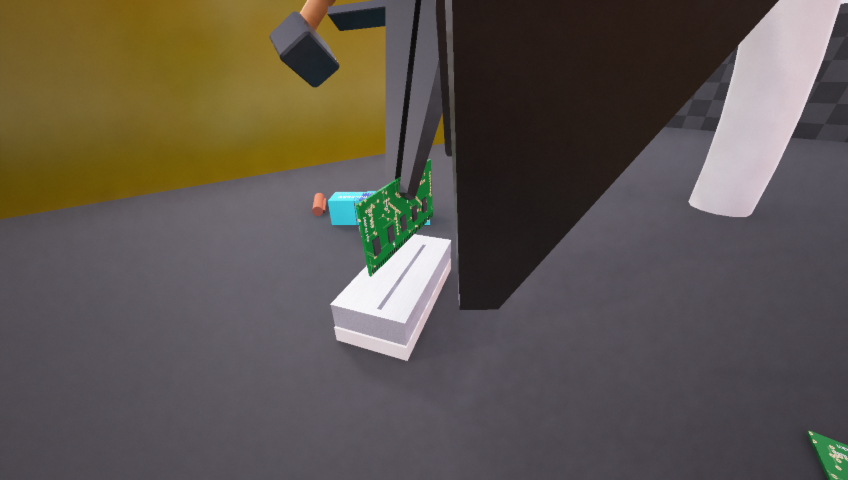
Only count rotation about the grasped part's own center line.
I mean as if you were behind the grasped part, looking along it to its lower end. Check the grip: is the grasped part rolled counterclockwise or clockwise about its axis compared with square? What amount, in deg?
clockwise, 7.2 degrees
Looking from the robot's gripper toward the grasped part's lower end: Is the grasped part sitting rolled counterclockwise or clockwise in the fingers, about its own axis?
clockwise
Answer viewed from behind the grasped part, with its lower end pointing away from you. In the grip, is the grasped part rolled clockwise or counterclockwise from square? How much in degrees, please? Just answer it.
clockwise, 7.2 degrees
